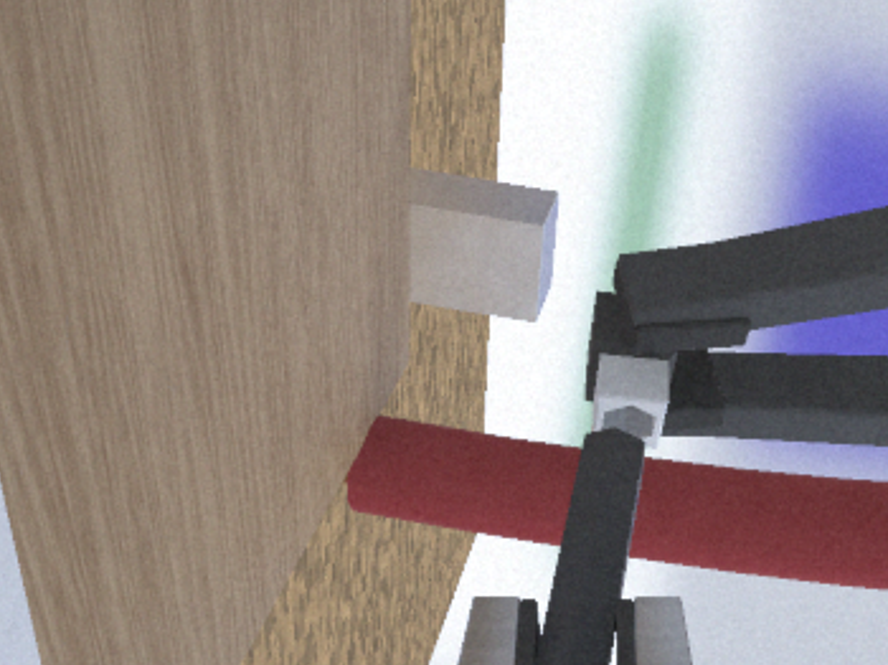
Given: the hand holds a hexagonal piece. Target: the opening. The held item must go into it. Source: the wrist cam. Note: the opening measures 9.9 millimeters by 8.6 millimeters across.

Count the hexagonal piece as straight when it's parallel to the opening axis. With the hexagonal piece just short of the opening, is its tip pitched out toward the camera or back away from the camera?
Out toward the camera
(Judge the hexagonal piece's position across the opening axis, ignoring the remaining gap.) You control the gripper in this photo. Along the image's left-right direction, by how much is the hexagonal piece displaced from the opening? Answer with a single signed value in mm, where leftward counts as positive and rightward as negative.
+1.8 mm
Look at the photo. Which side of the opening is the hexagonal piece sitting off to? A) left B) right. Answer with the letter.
A
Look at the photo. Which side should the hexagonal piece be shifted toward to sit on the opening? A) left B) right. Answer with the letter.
B
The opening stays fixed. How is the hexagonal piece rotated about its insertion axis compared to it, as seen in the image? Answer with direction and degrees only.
counterclockwise 6 degrees
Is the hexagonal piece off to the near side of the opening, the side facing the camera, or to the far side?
near
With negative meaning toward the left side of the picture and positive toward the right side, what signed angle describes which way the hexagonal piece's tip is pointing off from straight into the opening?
+7°
